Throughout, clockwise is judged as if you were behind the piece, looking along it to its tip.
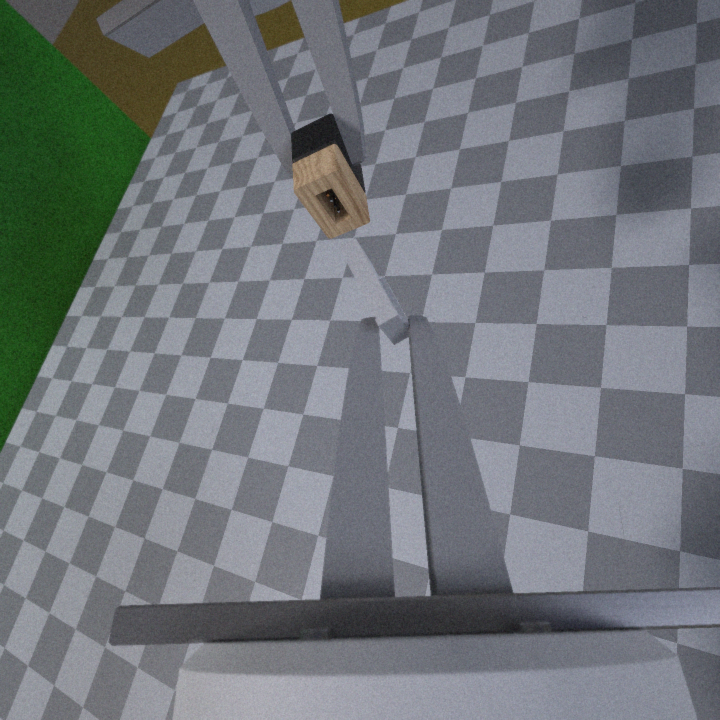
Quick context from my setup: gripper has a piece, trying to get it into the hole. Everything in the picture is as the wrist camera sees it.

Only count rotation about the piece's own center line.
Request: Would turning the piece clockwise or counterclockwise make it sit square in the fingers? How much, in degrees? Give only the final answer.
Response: Clockwise, 19°
